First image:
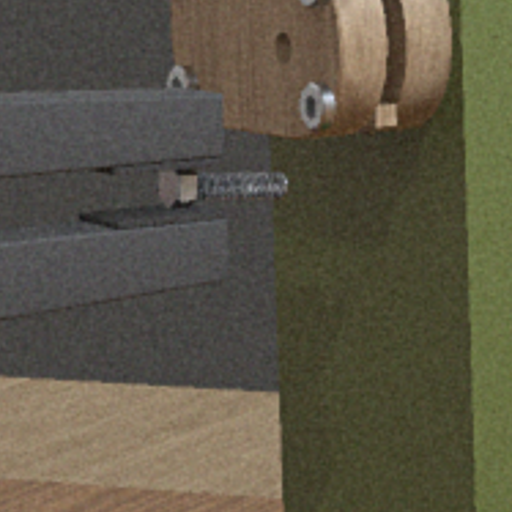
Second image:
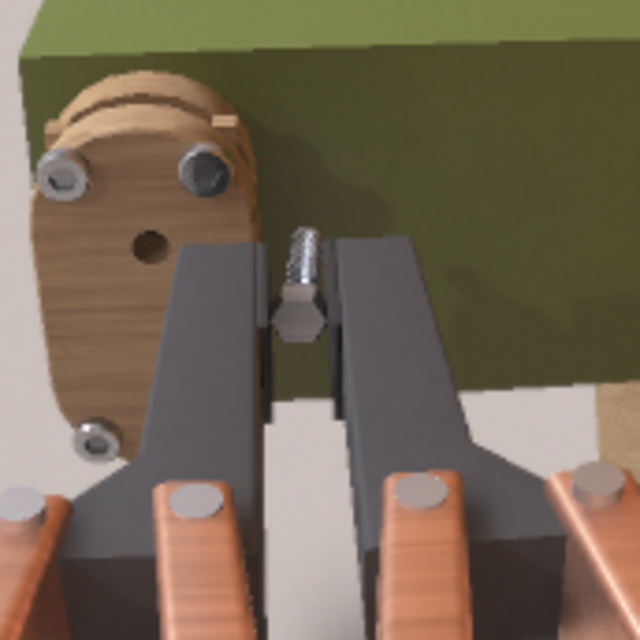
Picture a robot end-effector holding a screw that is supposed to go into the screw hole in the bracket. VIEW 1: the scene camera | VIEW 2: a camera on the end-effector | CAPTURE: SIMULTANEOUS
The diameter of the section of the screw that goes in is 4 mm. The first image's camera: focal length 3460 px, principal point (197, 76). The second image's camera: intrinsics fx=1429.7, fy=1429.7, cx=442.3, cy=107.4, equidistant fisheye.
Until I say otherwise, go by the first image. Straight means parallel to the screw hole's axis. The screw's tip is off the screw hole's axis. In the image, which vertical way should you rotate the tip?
Up
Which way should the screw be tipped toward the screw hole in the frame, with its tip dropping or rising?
rising
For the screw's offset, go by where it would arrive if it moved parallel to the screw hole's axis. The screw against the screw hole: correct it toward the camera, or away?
toward the camera
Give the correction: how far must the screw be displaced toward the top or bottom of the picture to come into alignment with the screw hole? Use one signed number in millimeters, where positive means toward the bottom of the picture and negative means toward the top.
-19.7 mm
